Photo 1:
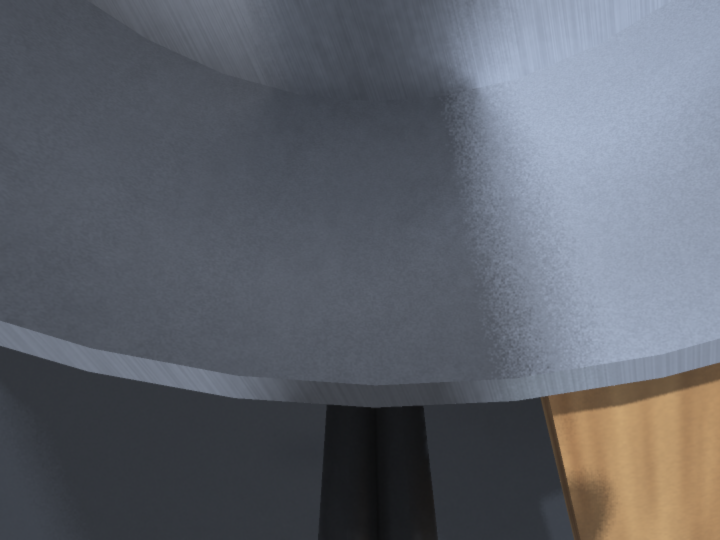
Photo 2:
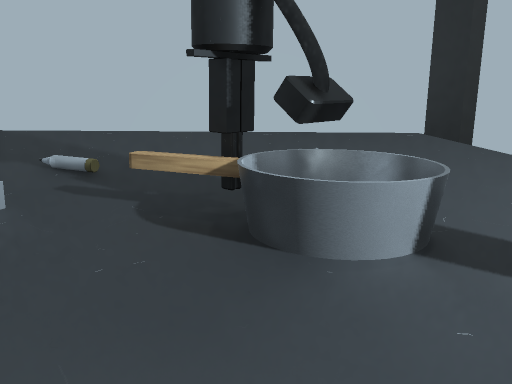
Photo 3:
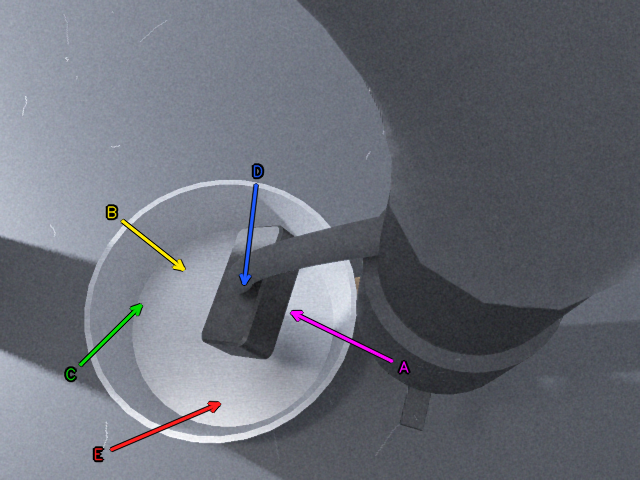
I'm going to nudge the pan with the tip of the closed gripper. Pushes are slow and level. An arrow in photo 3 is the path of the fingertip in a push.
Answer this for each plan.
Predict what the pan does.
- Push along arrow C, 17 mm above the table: It slides, and turns clockwise by about 15° (seen from above).
